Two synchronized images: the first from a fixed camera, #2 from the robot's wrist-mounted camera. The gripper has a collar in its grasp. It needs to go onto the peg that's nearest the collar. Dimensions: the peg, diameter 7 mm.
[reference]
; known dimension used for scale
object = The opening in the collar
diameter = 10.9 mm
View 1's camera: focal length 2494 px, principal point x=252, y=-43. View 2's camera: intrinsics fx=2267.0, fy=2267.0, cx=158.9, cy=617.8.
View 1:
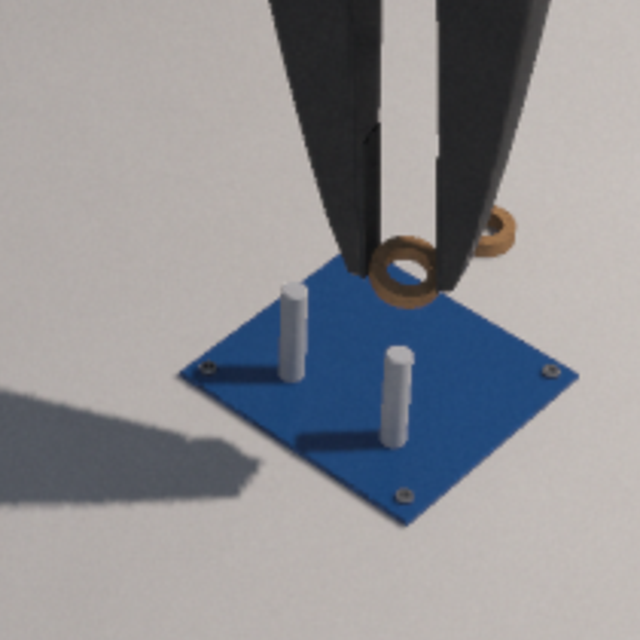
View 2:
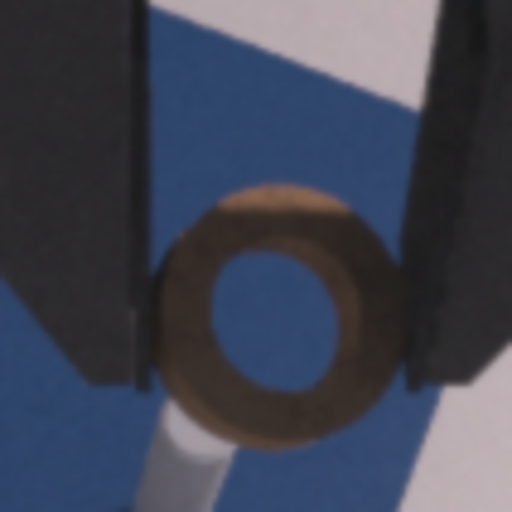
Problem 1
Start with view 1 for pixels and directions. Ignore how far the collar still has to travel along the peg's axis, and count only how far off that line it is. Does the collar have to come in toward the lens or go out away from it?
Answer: out
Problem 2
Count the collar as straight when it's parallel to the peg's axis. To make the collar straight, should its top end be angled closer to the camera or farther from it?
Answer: It should be angled farther from the camera.
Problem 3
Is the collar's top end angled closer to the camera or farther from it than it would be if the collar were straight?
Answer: It's angled closer to the camera.
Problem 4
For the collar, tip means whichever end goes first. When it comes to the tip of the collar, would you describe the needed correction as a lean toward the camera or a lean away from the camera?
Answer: Toward
